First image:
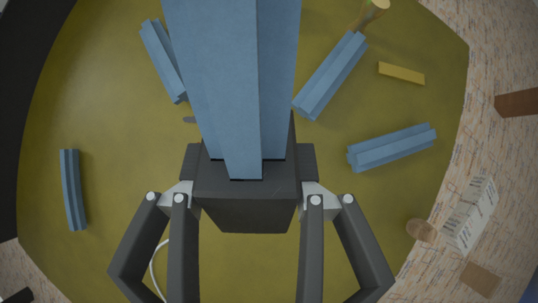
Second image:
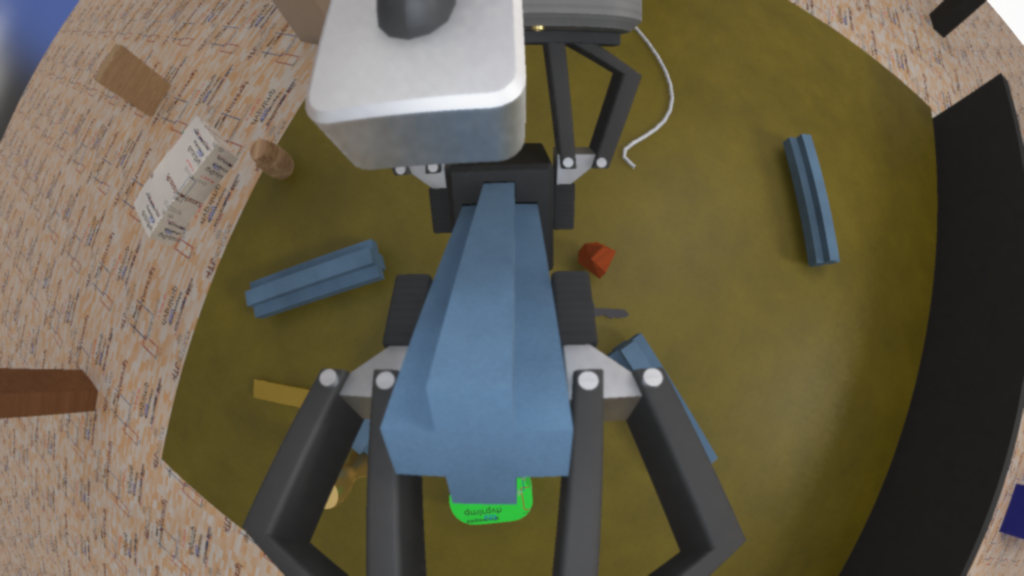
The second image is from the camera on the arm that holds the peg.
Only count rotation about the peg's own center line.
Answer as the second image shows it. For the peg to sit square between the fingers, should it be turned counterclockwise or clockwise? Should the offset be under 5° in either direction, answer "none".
none
